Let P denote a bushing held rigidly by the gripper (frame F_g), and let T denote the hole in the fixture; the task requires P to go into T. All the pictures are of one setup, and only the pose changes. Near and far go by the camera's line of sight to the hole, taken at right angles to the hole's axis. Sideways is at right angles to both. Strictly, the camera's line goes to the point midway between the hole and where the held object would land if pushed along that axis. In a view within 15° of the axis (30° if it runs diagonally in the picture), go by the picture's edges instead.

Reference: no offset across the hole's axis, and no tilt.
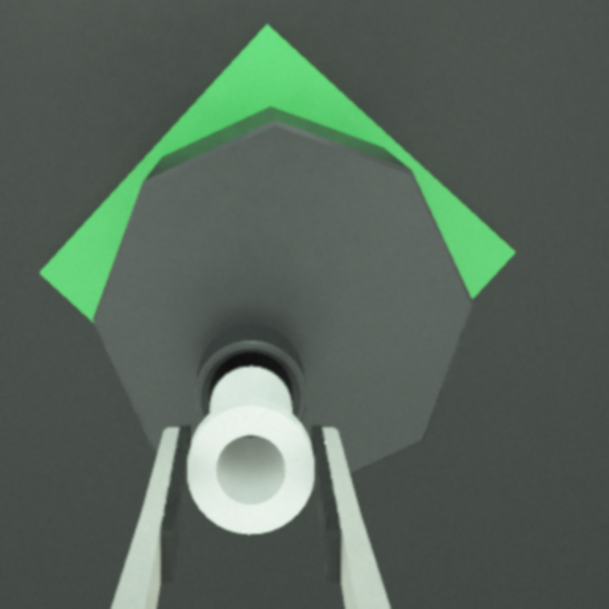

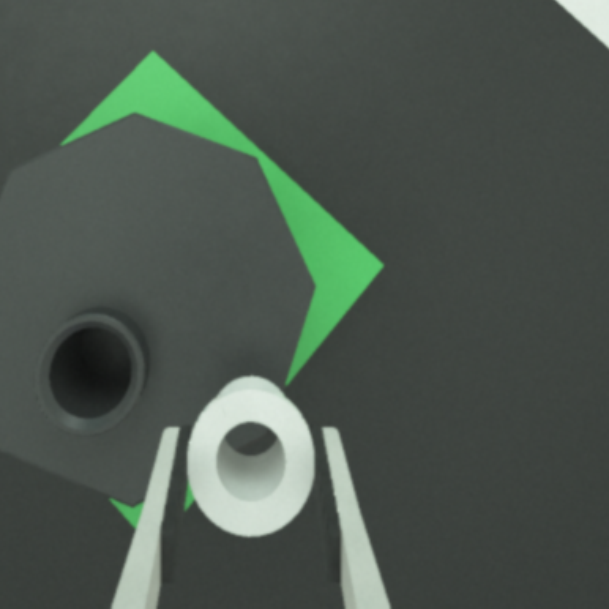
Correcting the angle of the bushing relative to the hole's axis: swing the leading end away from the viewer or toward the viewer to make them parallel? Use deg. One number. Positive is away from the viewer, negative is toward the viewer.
0
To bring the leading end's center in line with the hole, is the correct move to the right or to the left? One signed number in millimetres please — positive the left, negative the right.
33.6
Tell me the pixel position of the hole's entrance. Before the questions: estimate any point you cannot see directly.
(88, 374)
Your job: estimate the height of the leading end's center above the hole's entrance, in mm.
4.0

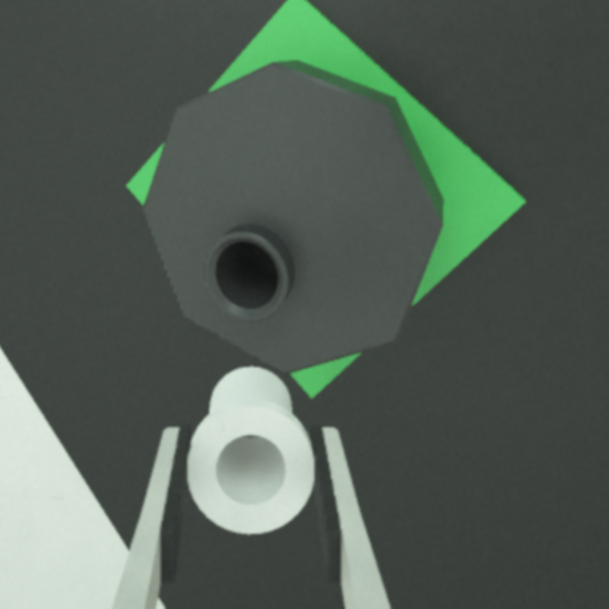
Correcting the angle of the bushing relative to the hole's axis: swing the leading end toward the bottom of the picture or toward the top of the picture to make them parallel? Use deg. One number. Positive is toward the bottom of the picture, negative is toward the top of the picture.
1
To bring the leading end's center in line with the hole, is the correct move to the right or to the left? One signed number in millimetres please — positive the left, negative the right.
12.3
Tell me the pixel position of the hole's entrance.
(244, 277)
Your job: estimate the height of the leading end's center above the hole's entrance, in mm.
31.1

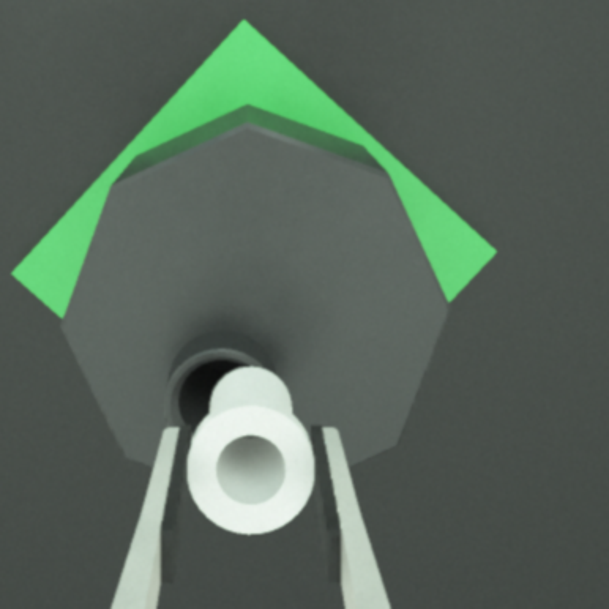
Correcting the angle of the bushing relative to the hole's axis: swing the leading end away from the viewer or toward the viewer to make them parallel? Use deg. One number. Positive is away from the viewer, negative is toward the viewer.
-2
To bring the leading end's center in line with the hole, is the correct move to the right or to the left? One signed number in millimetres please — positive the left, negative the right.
5.8
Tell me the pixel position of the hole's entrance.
(221, 406)
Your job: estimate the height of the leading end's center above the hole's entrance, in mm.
0.4

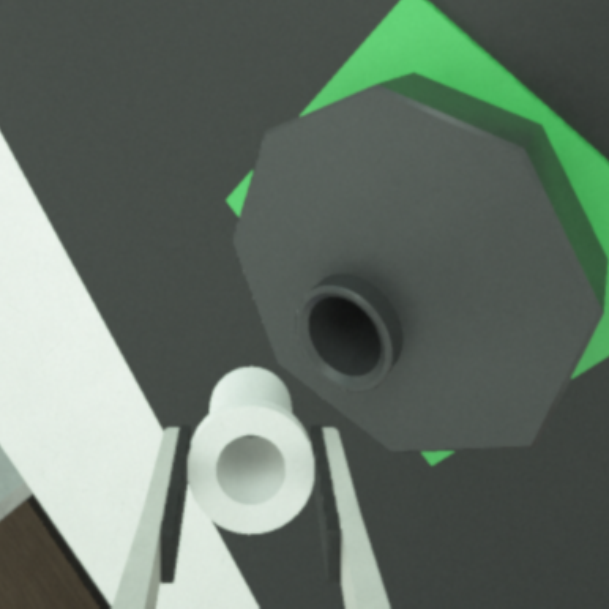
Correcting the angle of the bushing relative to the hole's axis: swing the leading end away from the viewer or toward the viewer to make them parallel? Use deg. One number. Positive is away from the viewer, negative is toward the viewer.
-24
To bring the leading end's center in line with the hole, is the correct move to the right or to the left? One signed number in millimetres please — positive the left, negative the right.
-3.9
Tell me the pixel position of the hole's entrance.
(340, 339)
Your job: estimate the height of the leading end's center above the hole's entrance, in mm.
20.5

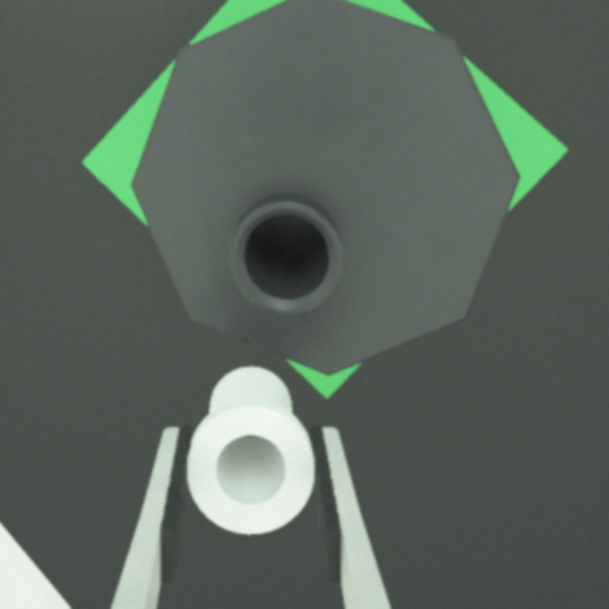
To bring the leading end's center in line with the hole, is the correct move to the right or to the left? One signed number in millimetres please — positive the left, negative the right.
-3.8
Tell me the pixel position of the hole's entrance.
(286, 259)
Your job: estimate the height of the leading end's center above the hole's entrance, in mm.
2.0

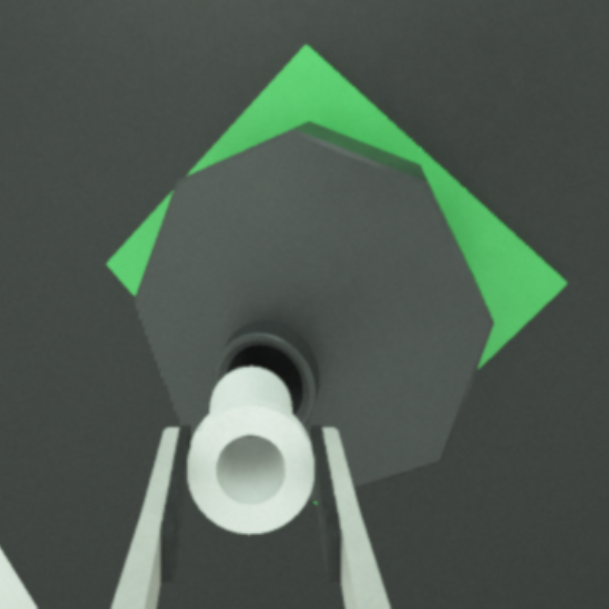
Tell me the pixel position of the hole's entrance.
(262, 388)
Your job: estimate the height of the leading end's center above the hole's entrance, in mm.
11.0

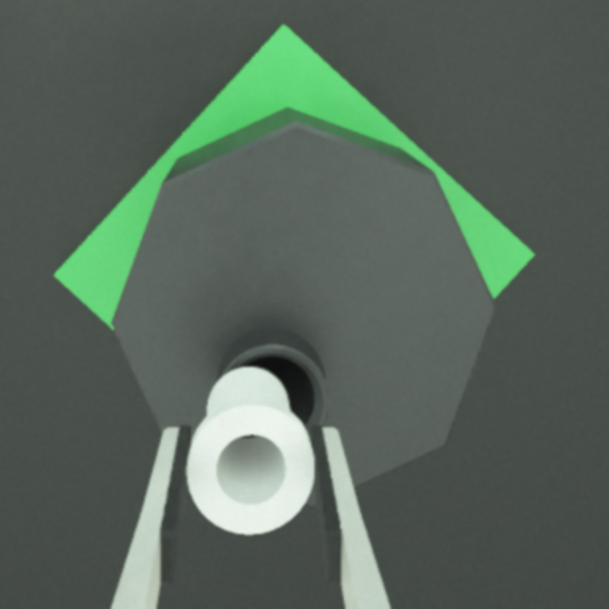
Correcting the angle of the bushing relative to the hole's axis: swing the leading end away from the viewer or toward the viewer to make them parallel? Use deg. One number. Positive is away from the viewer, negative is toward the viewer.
-1
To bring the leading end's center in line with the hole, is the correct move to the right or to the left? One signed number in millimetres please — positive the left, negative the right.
-4.8
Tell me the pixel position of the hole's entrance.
(272, 403)
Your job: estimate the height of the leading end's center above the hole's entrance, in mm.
1.4
